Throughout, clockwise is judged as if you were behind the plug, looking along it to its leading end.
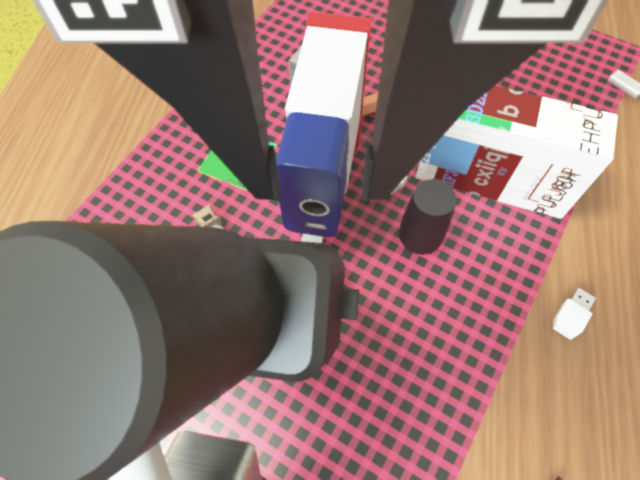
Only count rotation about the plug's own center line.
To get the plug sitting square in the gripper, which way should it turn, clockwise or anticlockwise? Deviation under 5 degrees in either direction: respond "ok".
Anticlockwise
